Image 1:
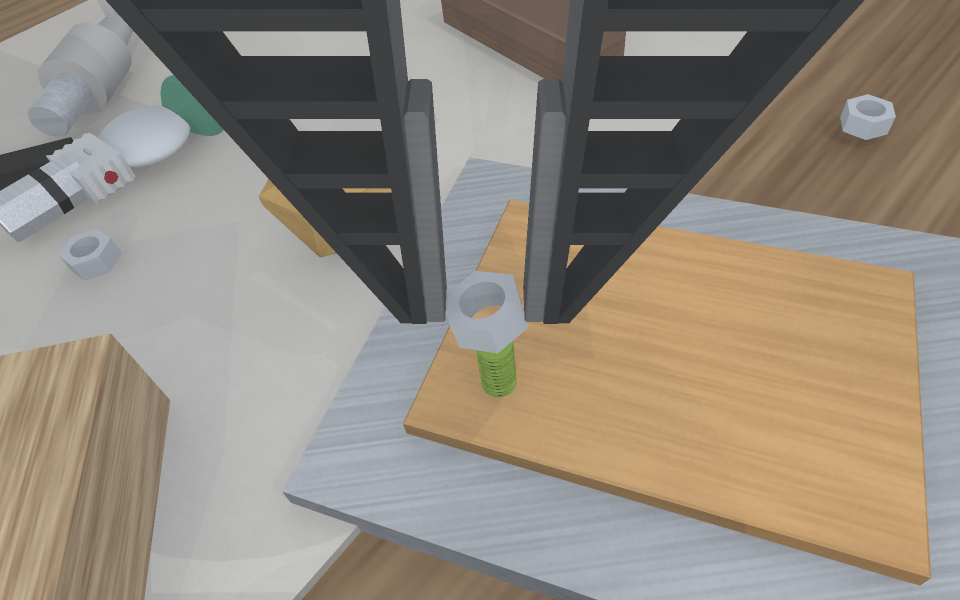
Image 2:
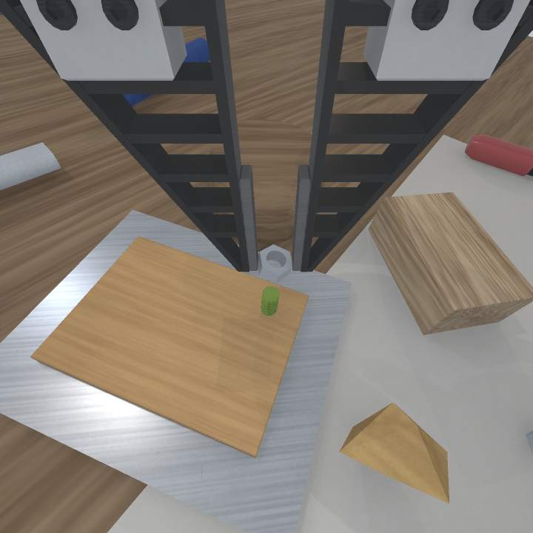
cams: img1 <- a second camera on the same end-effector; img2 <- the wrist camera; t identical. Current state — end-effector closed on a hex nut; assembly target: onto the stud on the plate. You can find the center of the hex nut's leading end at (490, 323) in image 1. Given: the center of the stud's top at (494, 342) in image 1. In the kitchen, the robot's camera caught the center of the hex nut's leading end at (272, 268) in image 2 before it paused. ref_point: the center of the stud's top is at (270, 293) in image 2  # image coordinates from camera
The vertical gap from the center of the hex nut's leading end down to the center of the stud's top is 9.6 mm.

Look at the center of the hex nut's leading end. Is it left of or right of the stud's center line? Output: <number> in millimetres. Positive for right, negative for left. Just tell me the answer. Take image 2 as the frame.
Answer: -1
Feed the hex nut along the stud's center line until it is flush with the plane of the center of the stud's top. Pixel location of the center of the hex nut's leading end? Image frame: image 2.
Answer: (270, 284)
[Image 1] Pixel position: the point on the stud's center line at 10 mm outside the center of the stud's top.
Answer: (489, 301)
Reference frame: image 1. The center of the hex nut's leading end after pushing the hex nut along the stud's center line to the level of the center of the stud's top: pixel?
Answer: (495, 362)
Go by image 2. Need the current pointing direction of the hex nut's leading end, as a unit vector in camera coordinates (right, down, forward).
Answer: [-0.24, 0.55, 0.80]
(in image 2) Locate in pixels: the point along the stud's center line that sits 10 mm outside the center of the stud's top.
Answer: (273, 276)
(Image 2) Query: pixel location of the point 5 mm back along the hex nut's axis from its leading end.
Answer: (276, 259)
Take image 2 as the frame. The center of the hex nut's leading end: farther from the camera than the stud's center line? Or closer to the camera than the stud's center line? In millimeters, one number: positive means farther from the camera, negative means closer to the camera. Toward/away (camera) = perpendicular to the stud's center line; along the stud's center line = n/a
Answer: 4
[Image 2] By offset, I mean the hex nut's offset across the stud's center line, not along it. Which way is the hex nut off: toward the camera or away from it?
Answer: Away from the camera, 4 mm.
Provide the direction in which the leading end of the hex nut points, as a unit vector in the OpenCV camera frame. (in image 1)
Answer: [0.24, 0.64, 0.73]
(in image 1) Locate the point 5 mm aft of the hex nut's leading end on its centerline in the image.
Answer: (482, 300)
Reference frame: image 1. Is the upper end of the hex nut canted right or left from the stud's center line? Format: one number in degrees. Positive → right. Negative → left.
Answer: -9
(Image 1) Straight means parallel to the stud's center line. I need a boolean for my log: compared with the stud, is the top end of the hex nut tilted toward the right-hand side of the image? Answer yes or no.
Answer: no
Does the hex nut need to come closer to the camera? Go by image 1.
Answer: No.
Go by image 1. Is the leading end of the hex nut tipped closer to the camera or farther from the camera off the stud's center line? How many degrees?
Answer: 3° closer
